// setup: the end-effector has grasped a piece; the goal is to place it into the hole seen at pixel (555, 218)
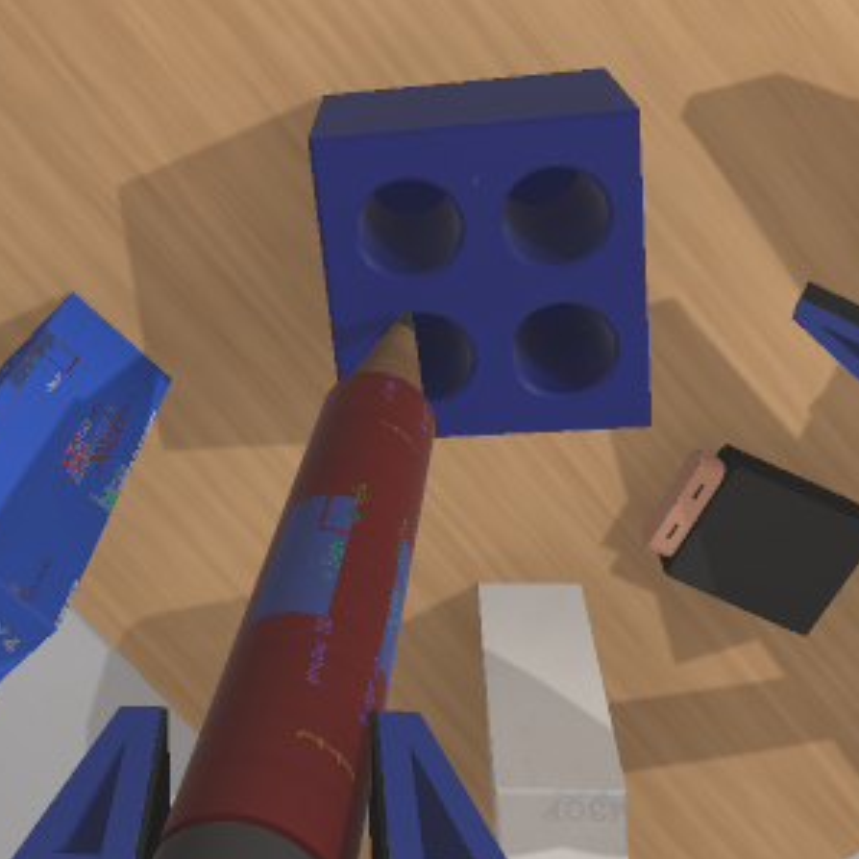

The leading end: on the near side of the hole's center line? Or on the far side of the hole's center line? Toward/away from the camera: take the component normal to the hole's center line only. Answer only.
Far side
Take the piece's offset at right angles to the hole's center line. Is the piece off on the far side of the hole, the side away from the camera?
Yes
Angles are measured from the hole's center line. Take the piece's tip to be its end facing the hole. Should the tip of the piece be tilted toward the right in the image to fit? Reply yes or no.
no
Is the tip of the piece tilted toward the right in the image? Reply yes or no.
yes
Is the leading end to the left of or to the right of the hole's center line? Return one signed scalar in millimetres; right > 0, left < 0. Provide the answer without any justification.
-29.7
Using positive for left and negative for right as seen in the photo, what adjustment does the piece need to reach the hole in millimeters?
-29.7 mm
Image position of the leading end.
[406, 315]
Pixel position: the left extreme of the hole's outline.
[503, 225]
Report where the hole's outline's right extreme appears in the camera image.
[608, 210]
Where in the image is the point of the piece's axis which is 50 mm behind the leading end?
[366, 462]
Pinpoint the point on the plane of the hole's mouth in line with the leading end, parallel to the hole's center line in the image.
[406, 310]
